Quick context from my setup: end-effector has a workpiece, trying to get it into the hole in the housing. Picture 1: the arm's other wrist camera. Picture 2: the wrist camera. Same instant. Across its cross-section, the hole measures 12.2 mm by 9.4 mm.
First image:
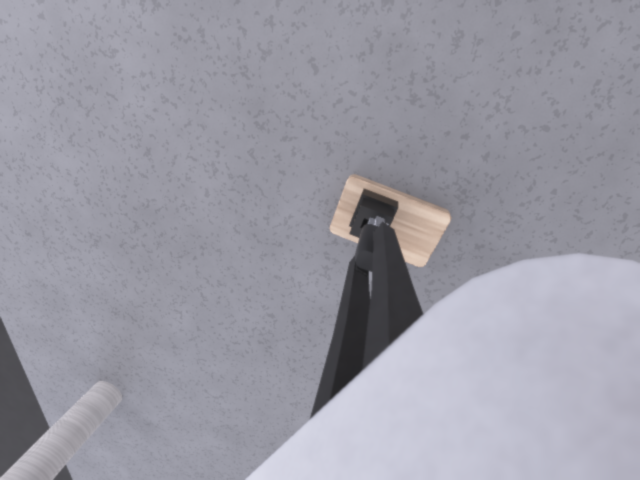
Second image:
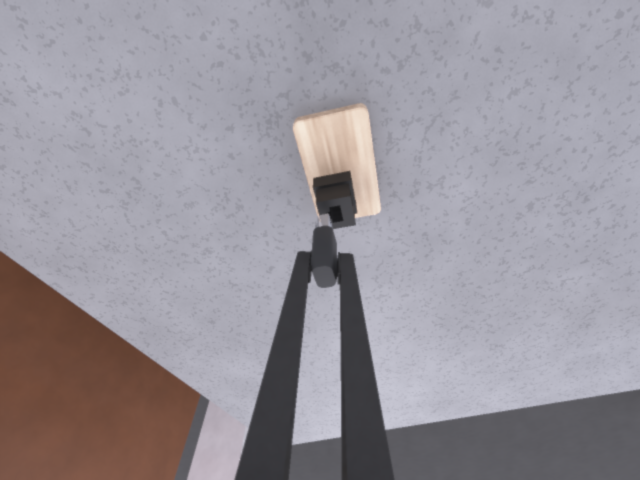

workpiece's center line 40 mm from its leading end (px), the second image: (324, 267)
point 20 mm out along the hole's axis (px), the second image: (337, 233)
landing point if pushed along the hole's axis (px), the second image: (325, 212)
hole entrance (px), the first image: (370, 226)
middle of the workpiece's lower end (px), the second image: (325, 222)
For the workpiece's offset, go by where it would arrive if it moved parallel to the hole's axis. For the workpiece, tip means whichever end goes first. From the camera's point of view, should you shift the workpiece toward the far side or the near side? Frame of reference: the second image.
The far side
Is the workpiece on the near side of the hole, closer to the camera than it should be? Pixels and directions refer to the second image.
Yes
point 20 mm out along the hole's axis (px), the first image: (368, 239)
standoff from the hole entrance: 10.1 mm
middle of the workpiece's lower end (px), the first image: (377, 225)
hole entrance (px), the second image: (336, 214)
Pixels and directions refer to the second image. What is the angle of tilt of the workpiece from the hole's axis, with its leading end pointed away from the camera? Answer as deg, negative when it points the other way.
0
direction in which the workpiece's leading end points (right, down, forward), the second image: [0.01, -0.63, 0.78]
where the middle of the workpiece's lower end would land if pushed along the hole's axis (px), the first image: (378, 219)
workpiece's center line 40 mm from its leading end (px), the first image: (372, 255)
